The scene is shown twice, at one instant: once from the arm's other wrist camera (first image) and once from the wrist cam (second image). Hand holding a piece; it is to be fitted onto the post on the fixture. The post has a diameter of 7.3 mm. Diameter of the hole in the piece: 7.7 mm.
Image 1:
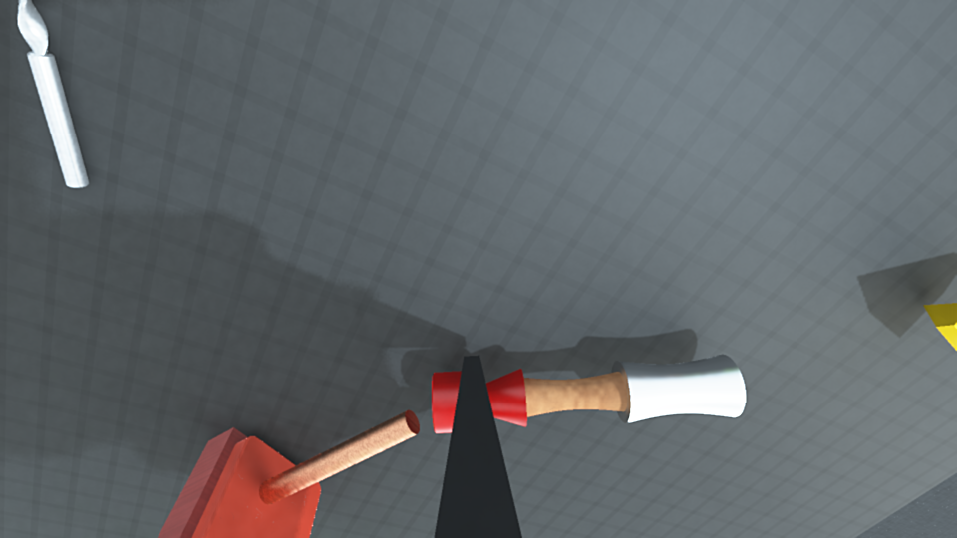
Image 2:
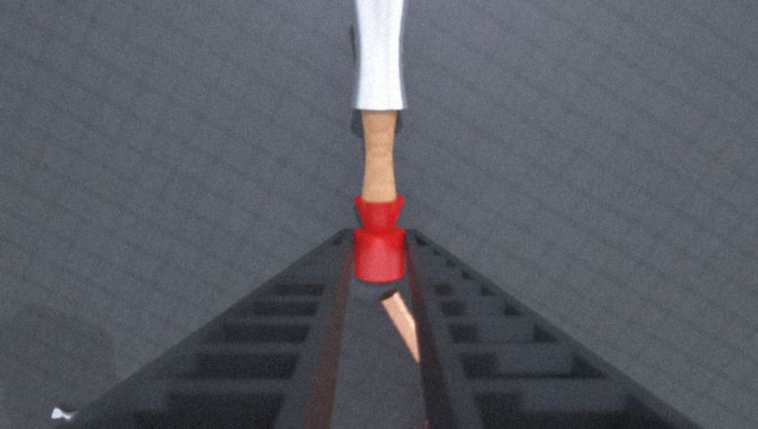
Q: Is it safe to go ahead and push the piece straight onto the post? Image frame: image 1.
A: No. Tilt the piece's tail end 22° up in the image and 19° toward the camera, pivoting on its leading end. Move the piece 2.3 mm down in the image and 3.2 mm toward the camera. Then slide it straight on.
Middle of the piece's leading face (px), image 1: (434, 402)
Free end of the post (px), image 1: (412, 422)
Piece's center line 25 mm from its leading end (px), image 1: (519, 397)
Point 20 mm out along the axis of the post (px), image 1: (471, 393)
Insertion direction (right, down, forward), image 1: [-0.85, 0.48, 0.22]
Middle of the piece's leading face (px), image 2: (379, 272)
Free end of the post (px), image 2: (388, 294)
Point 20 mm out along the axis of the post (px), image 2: (358, 245)
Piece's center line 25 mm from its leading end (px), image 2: (379, 201)
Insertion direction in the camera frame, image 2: [0.49, 0.85, 0.20]
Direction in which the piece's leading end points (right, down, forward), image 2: [0.00, 0.97, 0.25]
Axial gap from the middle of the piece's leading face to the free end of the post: 7.3 mm
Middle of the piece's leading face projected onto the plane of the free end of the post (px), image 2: (389, 289)
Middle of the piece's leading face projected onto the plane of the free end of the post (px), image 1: (414, 412)
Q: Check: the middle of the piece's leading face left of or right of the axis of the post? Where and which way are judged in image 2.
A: Right
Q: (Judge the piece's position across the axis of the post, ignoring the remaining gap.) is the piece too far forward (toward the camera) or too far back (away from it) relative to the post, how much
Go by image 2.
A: too far back, 3.8 mm
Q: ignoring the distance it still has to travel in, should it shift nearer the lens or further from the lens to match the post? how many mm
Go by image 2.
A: nearer the lens, 3.8 mm
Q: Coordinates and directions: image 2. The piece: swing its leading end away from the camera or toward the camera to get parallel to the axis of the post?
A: Toward
